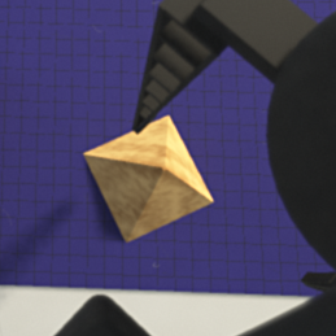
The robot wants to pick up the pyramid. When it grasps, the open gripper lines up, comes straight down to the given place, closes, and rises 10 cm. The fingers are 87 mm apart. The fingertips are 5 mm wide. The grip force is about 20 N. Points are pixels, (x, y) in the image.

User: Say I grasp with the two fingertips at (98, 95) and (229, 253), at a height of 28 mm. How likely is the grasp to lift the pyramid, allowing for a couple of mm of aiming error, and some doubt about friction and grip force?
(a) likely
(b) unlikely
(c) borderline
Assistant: b
